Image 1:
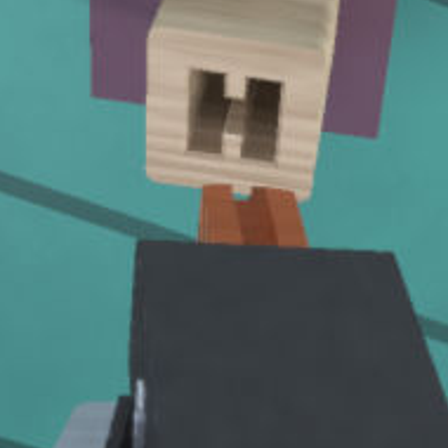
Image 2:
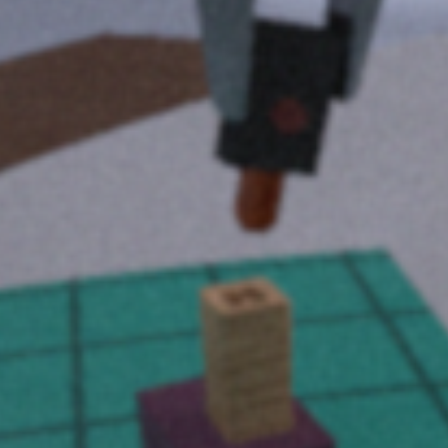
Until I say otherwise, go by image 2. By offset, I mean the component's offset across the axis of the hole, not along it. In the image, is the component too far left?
No
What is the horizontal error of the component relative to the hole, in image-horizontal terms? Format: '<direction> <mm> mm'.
right 2 mm
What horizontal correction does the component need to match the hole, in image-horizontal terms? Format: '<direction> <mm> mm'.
left 2 mm
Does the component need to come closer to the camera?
Yes.
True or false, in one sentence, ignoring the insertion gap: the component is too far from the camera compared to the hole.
True, it is too far from the camera.
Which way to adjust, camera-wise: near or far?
Near.
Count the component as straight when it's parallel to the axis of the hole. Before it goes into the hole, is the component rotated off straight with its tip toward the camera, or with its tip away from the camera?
It's rotated with its tip toward the camera.
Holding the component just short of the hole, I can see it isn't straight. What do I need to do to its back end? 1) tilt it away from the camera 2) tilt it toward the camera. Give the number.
2
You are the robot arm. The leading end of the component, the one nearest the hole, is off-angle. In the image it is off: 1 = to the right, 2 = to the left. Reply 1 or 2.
2
